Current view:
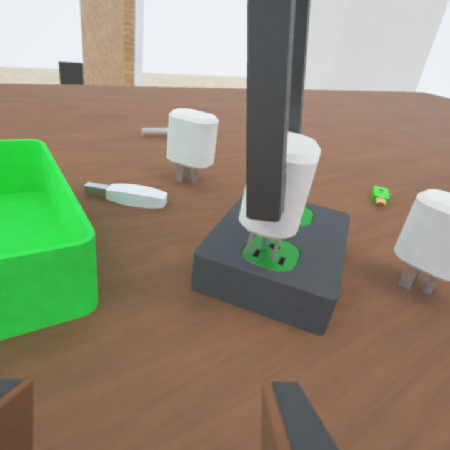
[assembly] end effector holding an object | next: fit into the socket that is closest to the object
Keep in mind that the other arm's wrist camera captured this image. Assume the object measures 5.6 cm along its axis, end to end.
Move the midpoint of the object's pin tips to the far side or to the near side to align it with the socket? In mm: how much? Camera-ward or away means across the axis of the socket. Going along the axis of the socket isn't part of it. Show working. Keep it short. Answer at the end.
Bottom at [262, 249], socket at [271, 251]
Gap along the axis ≈ 1.8 mm
Pushed straight in, it lands at [262, 252]
Its miss has a component of 2.8 px to the near side
Scale that way ≈ 1.06 px/mm
Offset = 2.8 / 1.06 = 2.6 mm
Answer: 2.6 mm to the far side
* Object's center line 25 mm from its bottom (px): [273, 205]
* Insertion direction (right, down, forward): [-0.13, 0.86, 0.49]
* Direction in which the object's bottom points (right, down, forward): [-0.15, 0.85, 0.50]
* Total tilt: 1°
